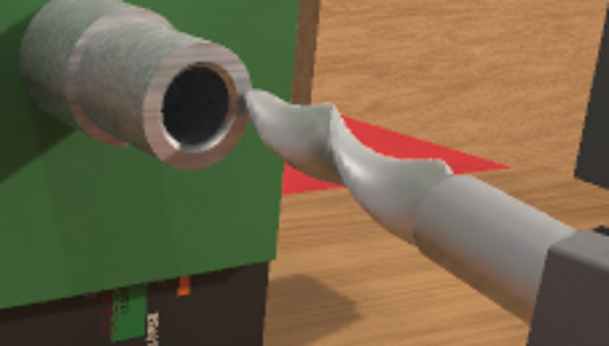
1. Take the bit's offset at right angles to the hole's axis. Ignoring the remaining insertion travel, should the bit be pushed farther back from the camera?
No.
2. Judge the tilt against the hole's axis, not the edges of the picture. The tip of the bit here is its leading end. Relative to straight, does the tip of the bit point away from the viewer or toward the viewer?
away
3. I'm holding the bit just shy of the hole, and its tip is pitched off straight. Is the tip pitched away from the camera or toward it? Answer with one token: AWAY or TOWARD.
AWAY
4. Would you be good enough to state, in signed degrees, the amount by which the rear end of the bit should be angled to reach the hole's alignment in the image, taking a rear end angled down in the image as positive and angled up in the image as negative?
-5°
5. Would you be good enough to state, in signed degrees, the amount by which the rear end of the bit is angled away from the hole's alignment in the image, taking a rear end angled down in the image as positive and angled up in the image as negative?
+5°
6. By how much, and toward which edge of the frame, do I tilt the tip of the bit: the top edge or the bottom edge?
5° toward the bottom edge
